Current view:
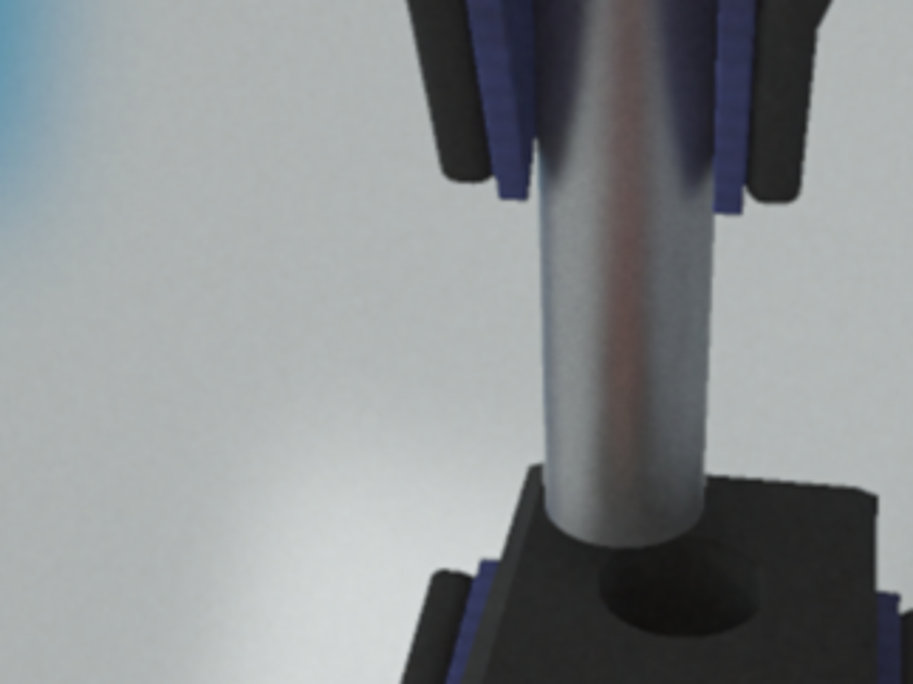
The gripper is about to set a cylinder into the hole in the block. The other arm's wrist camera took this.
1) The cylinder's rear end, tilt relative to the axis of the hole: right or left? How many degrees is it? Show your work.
Tip at (625, 501)
30 mm back along its center line: (628, 140)
If it were straight, that would be at (631, 140)
The difference has a component of 3.0 px left
At about 14.64 px/mm, that's 3.0 / 14.64 = 0.2 mm
Its rear end leans asin(0.2 / 30) = 0° that way
Answer: 0°

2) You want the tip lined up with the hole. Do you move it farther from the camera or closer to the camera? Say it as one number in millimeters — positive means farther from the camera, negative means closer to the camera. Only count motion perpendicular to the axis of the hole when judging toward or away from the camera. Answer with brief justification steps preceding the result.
Tip at (625, 501), hole at (682, 584)
Gap along the axis ≈ 3.3 mm
Pushed straight in, it lands at (624, 535)
Its miss has a component of 47.8 px farther from the camera
Scale that way ≈ 7.52 px/mm
Offset = 47.8 / 7.52 = 6.4 mm
Answer: -6.4

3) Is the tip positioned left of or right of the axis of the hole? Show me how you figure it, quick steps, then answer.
Tip at (625, 501), hole at (682, 584)
Gap along the axis ≈ 3.3 mm
Pushed straight in, it lands at (624, 535)
Its miss has a component of 59.8 px left
Scale that way ≈ 12.78 px/mm
Offset = 59.8 / 12.78 = 4.7 mm
Answer: Left

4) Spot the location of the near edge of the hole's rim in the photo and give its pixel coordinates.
(682, 637)

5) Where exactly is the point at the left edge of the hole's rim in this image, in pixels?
(597, 582)

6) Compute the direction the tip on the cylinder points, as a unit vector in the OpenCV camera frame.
[-0.07, 0.81, 0.58]
